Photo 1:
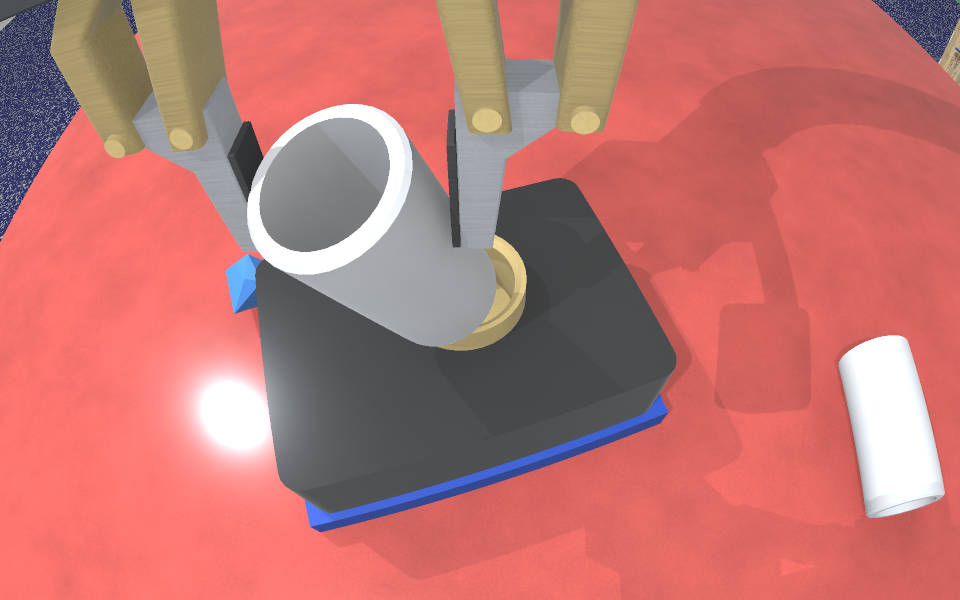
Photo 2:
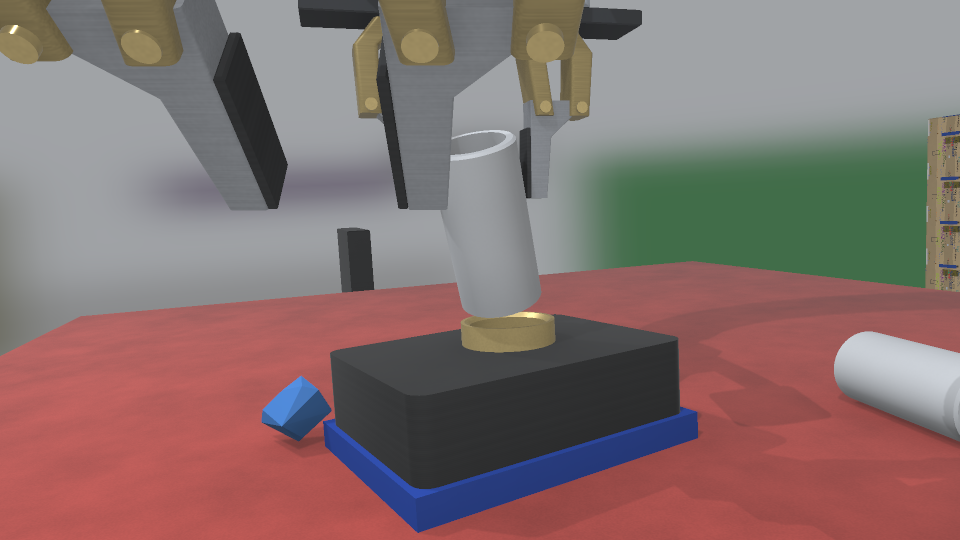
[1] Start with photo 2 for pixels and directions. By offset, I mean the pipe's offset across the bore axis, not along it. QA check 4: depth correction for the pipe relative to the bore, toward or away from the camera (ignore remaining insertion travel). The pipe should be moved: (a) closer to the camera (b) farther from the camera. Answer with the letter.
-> b
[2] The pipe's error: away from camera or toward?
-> Toward the camera.
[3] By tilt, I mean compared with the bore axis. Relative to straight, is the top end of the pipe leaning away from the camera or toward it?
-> It leans 20 degrees toward the camera.
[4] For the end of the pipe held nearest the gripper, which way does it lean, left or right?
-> left
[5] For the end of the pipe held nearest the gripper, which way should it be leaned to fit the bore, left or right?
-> right
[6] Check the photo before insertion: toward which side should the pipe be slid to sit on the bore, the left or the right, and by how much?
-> The right, 2.2 mm
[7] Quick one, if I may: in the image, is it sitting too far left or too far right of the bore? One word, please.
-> left
